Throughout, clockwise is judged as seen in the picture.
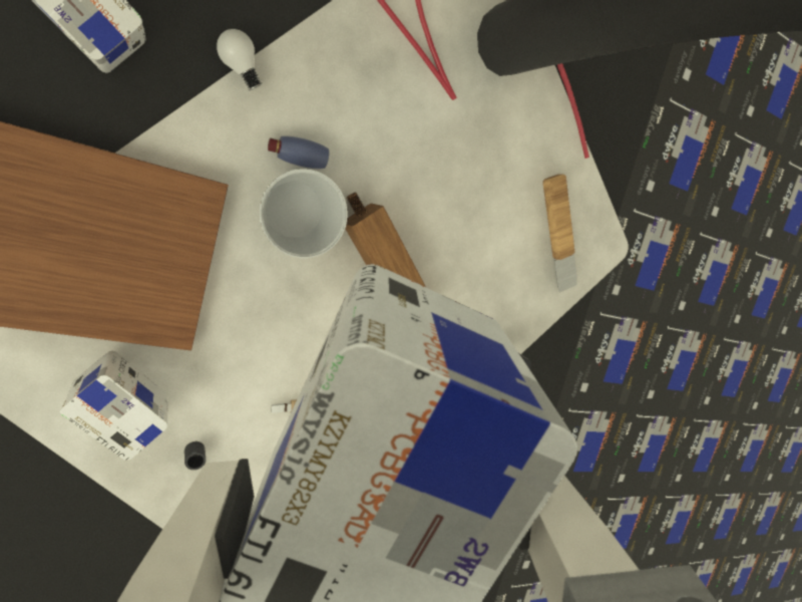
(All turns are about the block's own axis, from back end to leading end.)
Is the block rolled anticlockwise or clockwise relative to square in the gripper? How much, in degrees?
28° clockwise
